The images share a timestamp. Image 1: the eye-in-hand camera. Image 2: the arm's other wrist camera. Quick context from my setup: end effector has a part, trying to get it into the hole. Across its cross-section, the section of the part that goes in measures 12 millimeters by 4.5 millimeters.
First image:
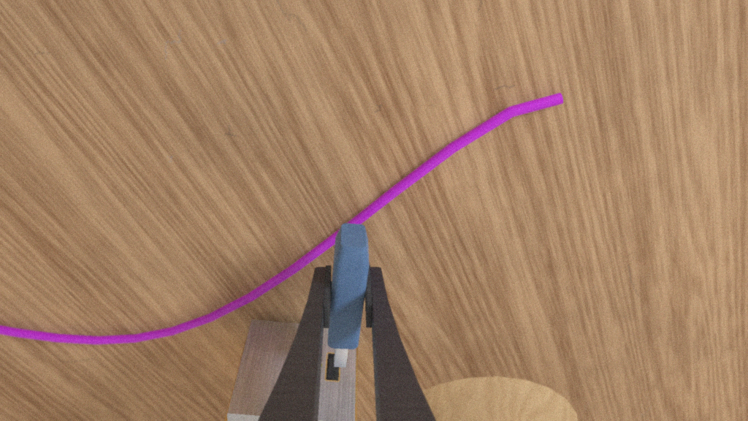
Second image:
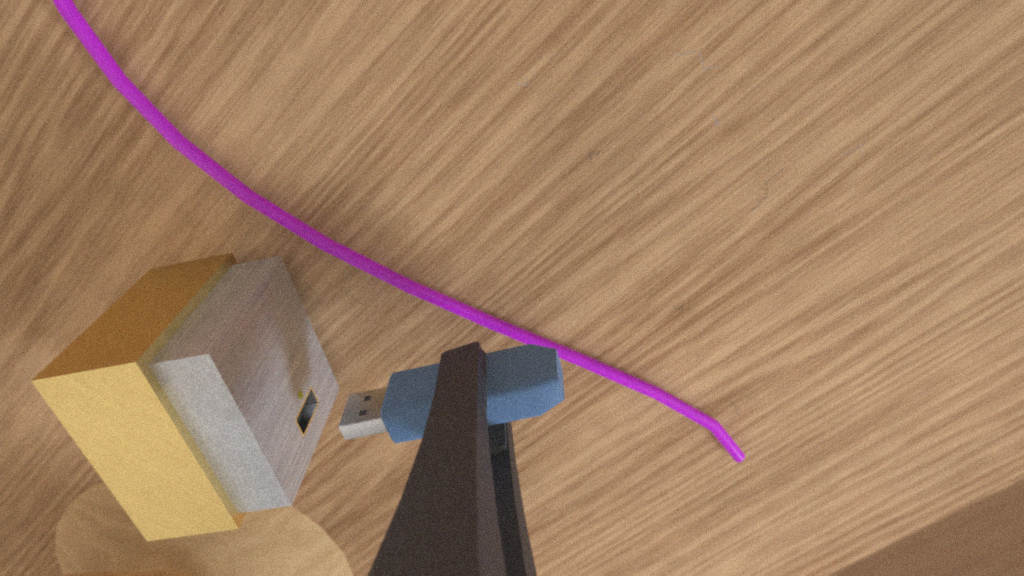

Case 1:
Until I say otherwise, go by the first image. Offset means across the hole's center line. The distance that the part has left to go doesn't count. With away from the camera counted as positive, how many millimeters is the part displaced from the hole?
-2.3 mm

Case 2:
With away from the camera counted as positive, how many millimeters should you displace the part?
2.3 mm

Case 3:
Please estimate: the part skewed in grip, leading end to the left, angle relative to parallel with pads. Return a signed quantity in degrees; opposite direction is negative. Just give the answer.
4

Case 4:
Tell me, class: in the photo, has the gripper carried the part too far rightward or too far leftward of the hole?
It has carried it too far rightward.

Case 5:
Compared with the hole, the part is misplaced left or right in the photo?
Right

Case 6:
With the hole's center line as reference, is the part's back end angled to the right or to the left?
Left

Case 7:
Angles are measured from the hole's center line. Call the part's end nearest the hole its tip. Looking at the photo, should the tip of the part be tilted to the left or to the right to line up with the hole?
To the left.
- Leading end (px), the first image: [340, 353]
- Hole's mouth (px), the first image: [333, 366]
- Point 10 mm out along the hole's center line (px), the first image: [336, 349]
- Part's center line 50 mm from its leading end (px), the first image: [352, 244]
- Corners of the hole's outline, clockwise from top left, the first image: [327, 353], [339, 354], [338, 380], [325, 379]
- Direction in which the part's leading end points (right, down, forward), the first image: [-0.11, 0.83, 0.55]
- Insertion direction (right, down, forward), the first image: [-0.15, 0.82, 0.55]
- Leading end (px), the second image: [346, 416]
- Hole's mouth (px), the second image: [307, 411]
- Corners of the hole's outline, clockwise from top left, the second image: [311, 388], [317, 402], [303, 435], [296, 420]
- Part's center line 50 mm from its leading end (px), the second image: [545, 376]
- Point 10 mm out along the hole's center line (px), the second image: [345, 405]
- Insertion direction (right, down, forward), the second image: [-0.97, 0.18, 0.14]
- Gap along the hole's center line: 10.5 mm
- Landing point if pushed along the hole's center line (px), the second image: [307, 423]
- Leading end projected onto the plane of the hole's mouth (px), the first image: [337, 372]

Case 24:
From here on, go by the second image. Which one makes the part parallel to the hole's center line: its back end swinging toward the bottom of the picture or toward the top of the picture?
Down

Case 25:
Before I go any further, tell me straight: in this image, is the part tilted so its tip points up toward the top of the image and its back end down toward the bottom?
No
